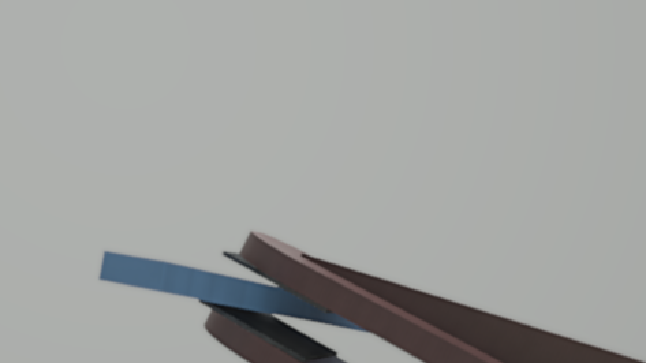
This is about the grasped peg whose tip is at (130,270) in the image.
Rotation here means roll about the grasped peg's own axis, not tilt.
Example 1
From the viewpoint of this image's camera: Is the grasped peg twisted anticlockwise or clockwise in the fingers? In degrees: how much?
18° anticlockwise
